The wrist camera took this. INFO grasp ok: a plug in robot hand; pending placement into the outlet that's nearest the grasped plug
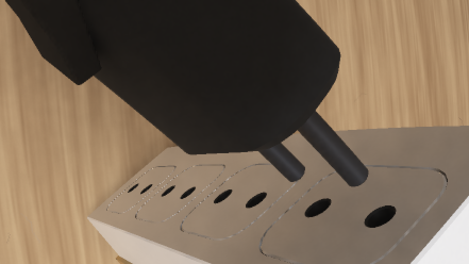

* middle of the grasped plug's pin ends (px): (326, 176)
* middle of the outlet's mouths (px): (346, 211)
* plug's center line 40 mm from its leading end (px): (169, 24)
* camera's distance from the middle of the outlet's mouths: 10.2 cm
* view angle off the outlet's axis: 63 degrees
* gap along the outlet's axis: 8 mm
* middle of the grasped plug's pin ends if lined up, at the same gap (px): (327, 179)
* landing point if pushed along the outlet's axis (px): (346, 209)
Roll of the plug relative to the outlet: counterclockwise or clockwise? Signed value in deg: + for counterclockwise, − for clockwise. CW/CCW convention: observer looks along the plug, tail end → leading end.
0
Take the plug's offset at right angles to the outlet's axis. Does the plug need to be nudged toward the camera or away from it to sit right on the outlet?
Toward it
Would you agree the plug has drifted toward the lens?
No
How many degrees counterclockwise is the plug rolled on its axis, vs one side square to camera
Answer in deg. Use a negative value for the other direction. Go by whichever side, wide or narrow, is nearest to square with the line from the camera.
25
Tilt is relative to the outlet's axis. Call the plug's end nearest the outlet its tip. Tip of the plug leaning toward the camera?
No
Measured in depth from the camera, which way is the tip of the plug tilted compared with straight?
Away from the camera
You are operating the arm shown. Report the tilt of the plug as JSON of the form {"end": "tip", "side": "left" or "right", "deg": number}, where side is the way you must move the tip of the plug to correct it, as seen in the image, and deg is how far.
{"end": "tip", "side": "left", "deg": 11}
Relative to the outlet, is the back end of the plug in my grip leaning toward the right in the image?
No
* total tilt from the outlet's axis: 13 degrees
